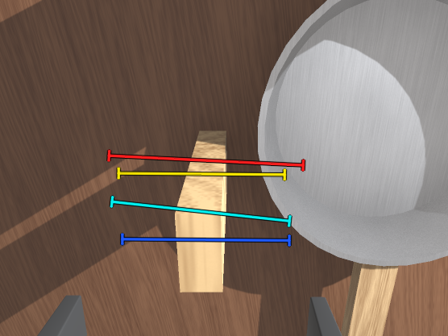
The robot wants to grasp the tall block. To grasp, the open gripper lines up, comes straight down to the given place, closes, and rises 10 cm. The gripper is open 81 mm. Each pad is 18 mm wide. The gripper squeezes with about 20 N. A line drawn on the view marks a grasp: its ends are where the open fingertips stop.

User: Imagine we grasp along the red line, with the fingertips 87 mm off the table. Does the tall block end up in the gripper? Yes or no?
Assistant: No
